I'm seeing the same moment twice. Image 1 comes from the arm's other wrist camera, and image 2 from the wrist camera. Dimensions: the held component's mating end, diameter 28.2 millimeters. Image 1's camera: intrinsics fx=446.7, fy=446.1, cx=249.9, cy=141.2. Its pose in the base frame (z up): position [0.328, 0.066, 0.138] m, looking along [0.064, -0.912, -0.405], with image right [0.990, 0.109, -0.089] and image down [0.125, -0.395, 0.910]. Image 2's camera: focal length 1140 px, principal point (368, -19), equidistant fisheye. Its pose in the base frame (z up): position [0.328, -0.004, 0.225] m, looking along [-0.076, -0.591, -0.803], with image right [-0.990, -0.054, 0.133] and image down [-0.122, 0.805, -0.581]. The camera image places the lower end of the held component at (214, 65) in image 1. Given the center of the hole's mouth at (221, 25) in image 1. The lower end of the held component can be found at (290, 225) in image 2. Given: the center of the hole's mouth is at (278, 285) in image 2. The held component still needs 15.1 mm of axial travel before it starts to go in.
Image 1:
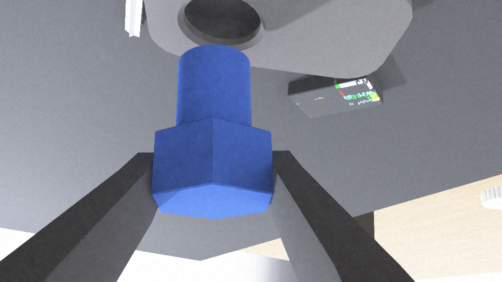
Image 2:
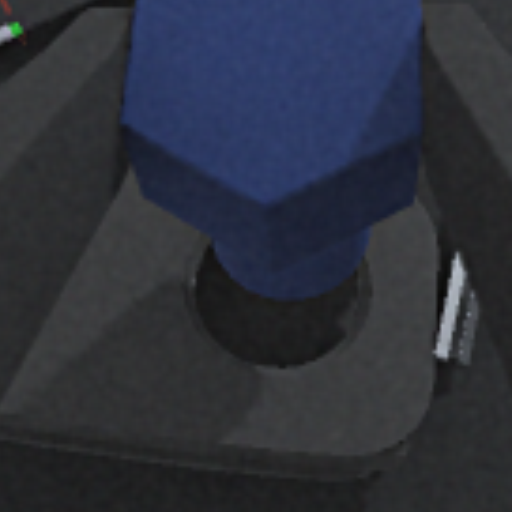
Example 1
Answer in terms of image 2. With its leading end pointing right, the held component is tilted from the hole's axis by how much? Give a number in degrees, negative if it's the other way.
7

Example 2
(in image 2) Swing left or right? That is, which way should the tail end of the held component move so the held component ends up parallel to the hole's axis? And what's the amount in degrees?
7 deg right

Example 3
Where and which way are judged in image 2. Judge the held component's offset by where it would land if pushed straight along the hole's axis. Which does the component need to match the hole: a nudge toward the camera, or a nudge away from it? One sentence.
It needs a nudge toward the camera.
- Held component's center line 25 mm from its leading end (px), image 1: (214, 122)
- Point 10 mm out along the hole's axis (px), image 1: (218, 46)
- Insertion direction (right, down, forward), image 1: [0.09, -0.91, 0.41]
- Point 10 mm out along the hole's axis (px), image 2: (281, 265)
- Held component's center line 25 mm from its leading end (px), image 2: (283, 160)
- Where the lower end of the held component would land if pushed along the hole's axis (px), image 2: (284, 256)
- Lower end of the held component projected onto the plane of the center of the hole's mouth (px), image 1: (219, 34)

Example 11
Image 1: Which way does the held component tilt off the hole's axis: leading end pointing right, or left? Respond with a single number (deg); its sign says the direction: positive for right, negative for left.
-7

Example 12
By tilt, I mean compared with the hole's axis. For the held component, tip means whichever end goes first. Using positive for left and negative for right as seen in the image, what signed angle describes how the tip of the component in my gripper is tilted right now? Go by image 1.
7°

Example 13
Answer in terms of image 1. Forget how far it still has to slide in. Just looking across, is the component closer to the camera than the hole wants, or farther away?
farther away
